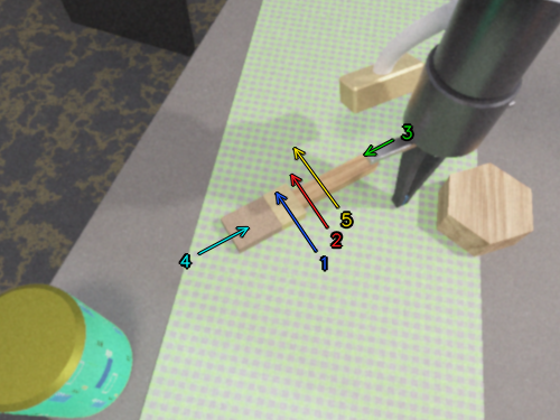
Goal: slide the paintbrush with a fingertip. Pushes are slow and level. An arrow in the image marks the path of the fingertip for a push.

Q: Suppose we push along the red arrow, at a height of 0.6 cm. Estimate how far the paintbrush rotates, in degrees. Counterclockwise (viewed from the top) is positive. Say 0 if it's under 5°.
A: 28
